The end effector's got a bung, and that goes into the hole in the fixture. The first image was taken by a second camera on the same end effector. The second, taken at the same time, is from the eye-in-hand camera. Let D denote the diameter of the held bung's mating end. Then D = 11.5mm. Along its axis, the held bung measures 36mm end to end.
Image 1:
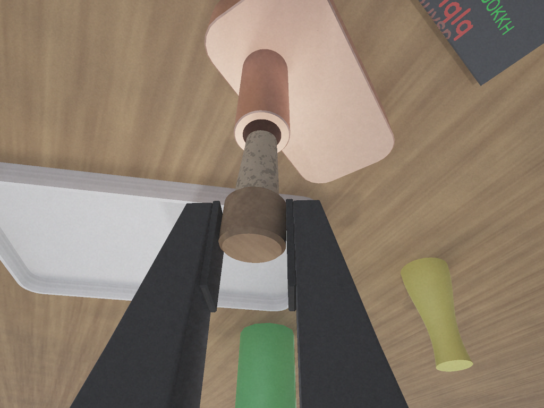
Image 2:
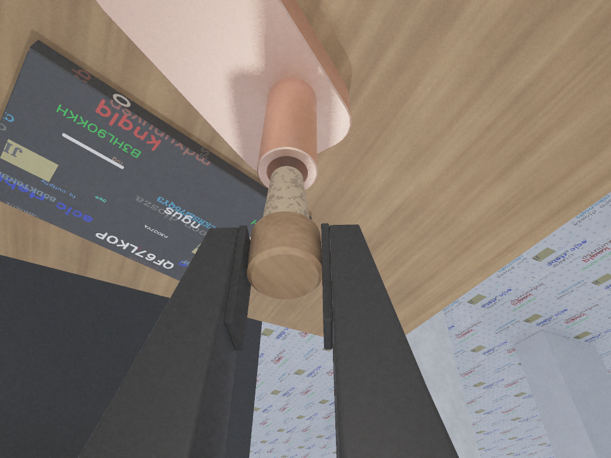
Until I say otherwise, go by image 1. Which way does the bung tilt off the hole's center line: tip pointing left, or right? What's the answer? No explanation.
right
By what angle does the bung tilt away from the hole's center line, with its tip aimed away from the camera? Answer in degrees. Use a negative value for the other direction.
-6
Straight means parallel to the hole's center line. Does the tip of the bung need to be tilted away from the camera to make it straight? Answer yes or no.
yes
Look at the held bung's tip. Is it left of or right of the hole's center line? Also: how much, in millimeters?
0.0 mm
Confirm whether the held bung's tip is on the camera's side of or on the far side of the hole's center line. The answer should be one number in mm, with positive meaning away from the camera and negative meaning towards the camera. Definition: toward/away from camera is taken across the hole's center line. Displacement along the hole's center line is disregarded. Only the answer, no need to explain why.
0.0
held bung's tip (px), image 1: (261, 141)
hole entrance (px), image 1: (262, 135)
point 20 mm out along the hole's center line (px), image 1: (259, 181)
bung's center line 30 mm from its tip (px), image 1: (253, 227)
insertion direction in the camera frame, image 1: [0.01, -0.74, 0.67]
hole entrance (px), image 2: (287, 172)
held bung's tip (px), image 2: (286, 180)
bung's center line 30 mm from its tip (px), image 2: (285, 256)
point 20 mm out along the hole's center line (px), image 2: (283, 224)
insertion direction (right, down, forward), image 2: [0.01, -0.73, 0.68]
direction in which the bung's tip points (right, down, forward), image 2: [-0.03, -0.66, 0.75]
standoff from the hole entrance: 3.1 mm
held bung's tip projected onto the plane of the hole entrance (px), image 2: (287, 172)
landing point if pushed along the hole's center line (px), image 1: (261, 135)
